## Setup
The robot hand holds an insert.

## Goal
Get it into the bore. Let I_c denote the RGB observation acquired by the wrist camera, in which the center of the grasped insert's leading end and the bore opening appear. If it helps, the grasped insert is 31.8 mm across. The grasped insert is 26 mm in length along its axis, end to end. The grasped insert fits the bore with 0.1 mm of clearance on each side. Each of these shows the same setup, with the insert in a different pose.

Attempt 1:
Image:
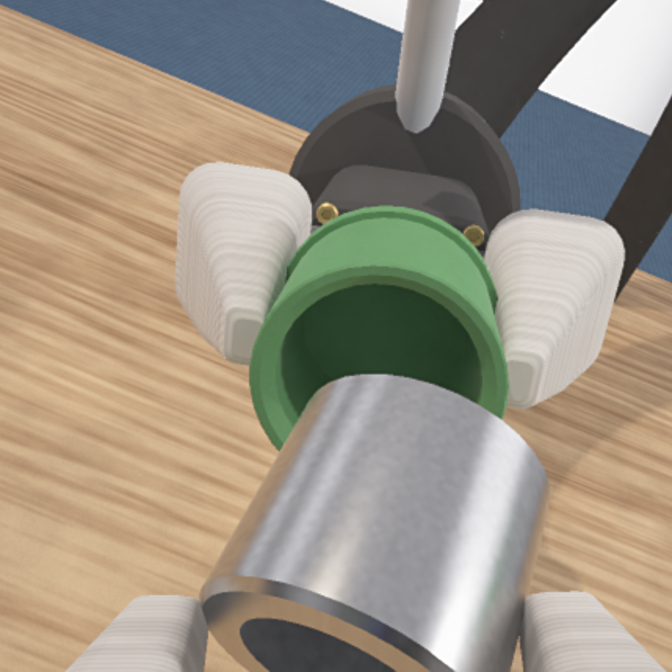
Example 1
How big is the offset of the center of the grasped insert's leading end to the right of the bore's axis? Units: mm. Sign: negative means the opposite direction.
7

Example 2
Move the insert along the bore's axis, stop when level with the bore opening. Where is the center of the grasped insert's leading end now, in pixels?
[421, 388]

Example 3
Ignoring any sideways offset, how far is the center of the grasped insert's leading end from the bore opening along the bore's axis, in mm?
21 mm

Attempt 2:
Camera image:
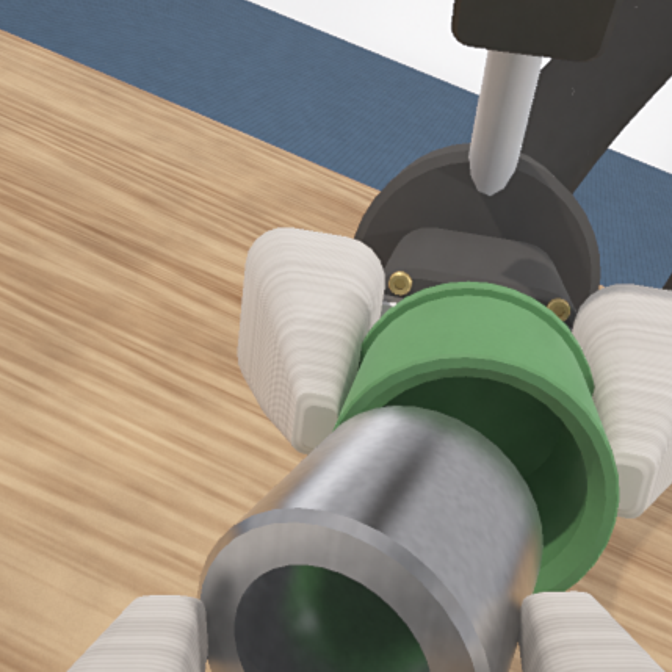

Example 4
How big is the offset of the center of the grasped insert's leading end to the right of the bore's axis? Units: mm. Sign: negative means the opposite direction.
-6

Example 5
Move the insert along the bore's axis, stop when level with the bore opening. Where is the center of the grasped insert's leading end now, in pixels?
[420, 500]

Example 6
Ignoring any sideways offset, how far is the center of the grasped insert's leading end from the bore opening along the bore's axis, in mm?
5 mm

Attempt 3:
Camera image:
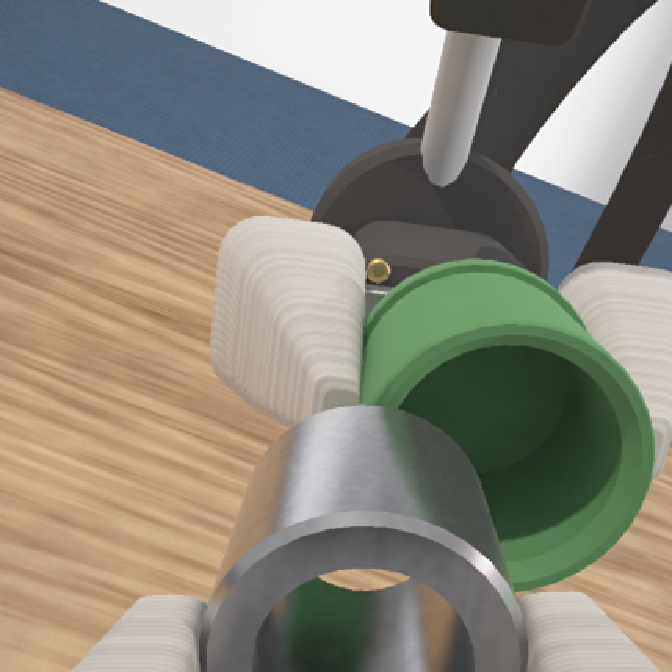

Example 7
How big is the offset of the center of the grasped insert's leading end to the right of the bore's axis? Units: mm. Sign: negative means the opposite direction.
-20

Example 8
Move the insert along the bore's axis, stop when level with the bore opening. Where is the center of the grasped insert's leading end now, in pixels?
[364, 509]

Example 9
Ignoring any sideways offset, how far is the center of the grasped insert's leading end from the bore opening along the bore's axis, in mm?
2 mm

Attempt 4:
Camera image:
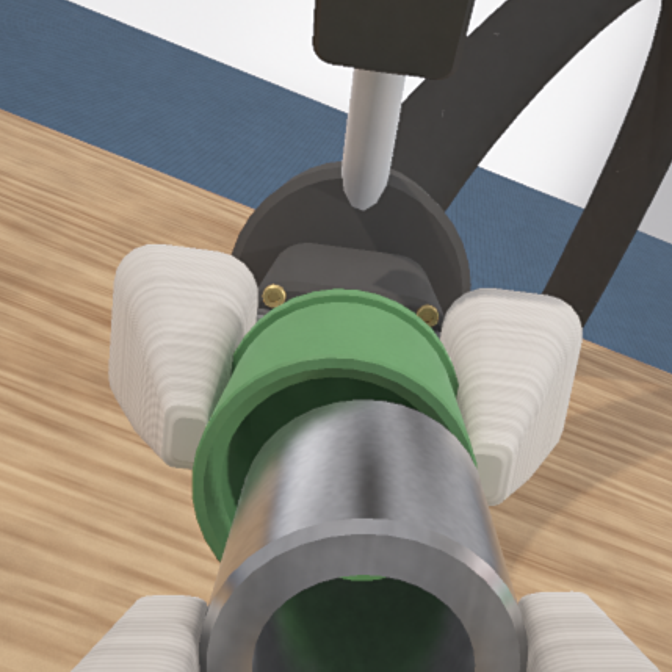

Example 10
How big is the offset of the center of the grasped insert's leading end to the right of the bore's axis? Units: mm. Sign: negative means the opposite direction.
4

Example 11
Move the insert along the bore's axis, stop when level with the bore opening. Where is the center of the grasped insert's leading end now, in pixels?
[362, 492]

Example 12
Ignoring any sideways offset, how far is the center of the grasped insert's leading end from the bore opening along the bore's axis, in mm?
5 mm

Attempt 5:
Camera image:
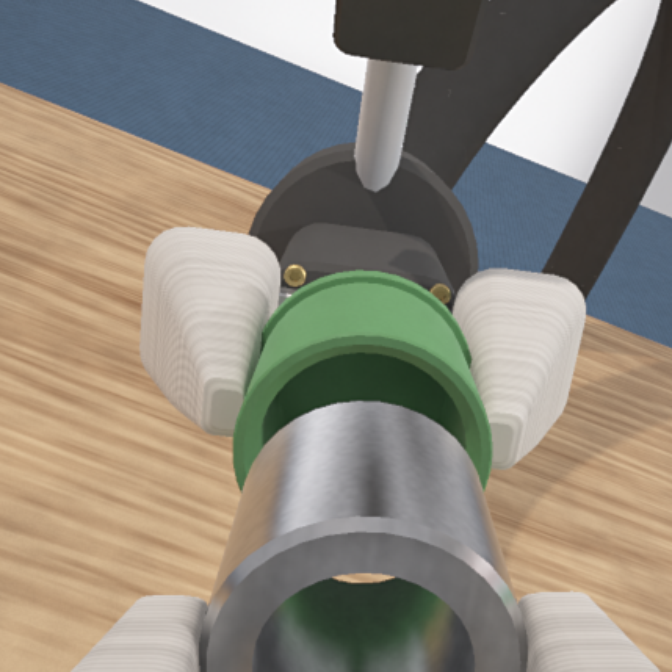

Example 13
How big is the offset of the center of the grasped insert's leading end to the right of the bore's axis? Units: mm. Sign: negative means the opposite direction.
0

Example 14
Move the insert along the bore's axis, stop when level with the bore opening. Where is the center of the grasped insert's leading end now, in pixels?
[362, 456]

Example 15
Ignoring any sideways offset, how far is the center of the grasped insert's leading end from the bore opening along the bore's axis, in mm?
15 mm

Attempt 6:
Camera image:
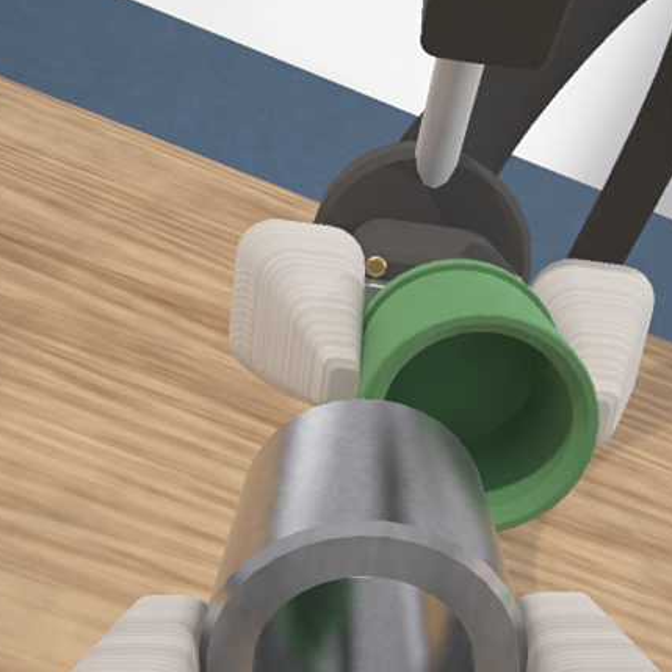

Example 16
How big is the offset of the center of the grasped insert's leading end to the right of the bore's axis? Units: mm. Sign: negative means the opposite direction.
-19

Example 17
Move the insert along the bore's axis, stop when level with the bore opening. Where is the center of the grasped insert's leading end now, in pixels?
[362, 429]

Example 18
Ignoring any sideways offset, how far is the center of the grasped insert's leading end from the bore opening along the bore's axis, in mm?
23 mm

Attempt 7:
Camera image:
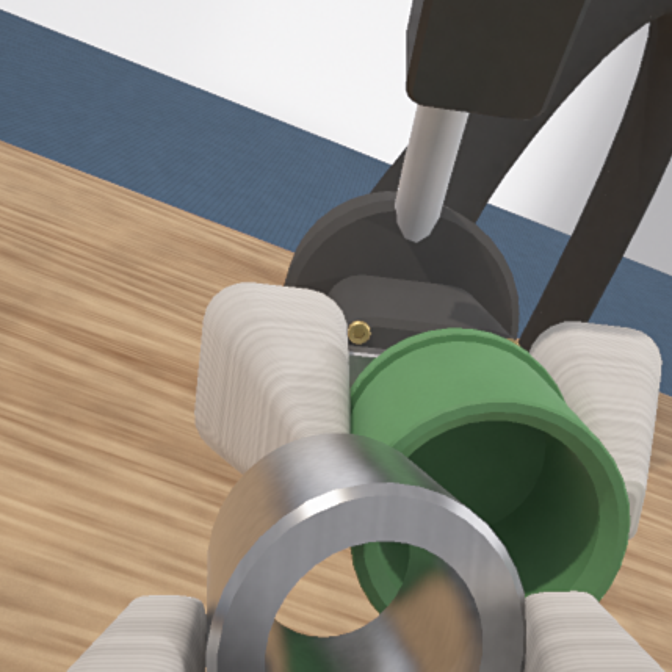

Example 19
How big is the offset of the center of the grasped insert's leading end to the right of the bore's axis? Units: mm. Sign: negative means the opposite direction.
-22

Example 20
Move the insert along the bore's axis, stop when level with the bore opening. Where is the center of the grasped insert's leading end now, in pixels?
[331, 535]

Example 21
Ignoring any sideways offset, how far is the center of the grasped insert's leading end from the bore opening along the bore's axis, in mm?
5 mm

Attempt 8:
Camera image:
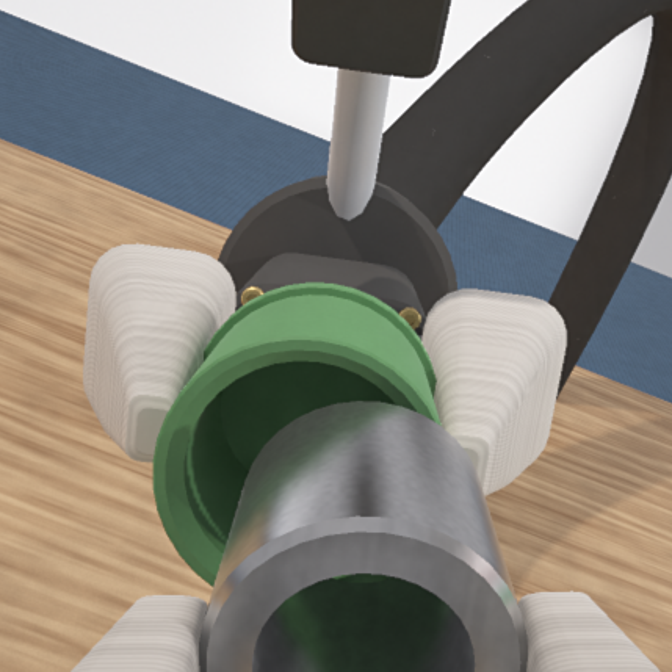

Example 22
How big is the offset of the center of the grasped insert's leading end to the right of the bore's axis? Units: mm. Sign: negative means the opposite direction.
8

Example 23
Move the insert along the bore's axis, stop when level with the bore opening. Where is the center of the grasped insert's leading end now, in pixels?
[362, 507]

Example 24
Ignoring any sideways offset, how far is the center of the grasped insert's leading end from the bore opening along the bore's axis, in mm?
2 mm
